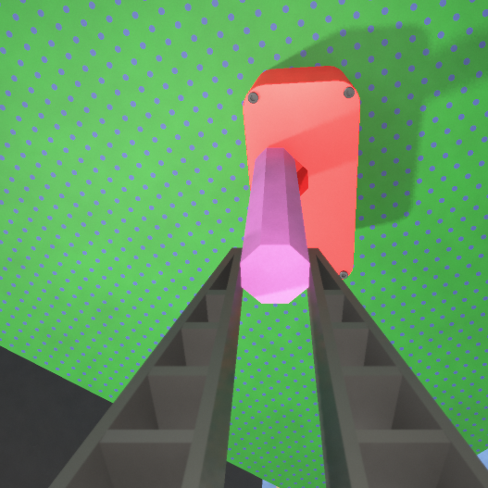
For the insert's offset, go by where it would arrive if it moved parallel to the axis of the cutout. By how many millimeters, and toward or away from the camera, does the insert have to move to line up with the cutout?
6.7 mm away from the camera.
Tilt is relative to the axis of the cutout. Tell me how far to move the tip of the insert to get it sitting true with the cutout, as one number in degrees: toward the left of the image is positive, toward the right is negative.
-3°
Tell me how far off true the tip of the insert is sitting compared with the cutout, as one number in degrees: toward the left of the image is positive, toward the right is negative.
3°
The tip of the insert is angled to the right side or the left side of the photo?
It is angled to the left side.
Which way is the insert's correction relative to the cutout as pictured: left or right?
Right
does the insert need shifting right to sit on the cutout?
yes
